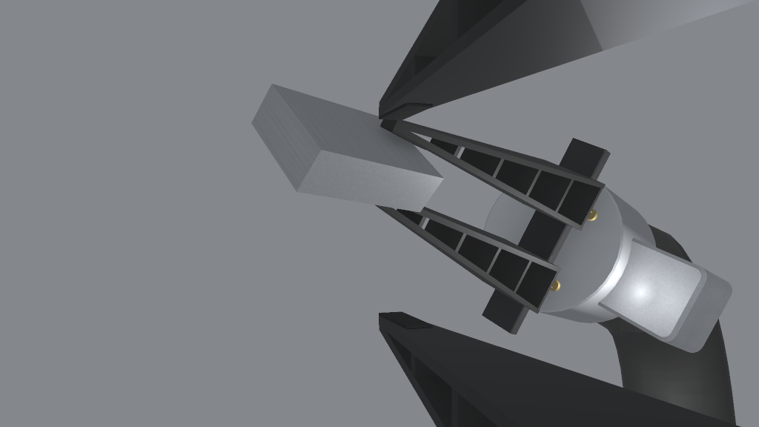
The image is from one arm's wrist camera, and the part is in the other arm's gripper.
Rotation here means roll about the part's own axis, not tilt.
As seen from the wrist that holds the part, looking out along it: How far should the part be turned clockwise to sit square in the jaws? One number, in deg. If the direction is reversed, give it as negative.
+18
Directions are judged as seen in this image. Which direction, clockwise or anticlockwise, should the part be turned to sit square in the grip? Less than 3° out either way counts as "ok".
Anticlockwise
